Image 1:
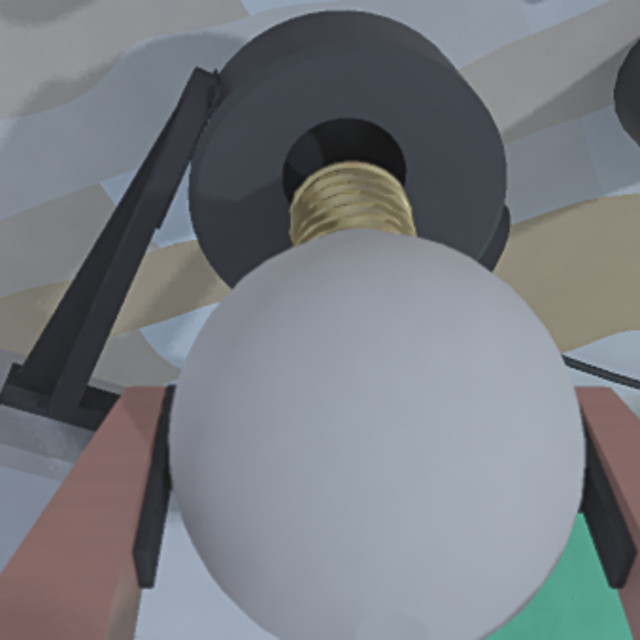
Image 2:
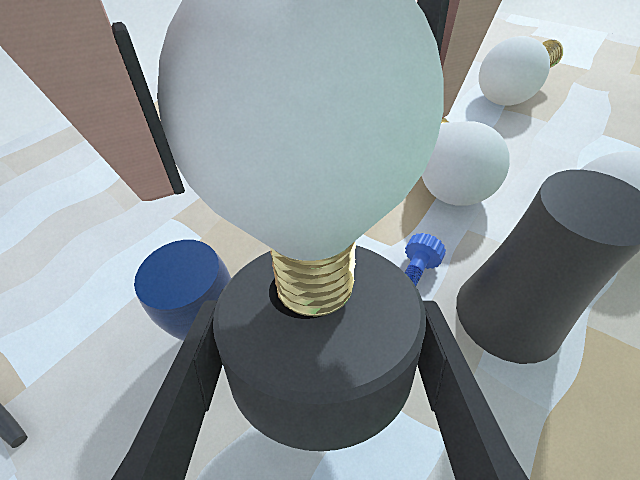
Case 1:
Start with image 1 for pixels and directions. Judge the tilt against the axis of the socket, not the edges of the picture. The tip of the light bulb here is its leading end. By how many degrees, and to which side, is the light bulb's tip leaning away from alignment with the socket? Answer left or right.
4.7 degrees, right
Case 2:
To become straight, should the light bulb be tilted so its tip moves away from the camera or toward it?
It should be tilted so its tip moves away from the camera.
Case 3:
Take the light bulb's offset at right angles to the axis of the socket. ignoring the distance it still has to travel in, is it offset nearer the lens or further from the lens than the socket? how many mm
further from the lens, 5.5 mm
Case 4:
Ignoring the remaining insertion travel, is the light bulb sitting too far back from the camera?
Yes.
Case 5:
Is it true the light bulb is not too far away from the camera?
No
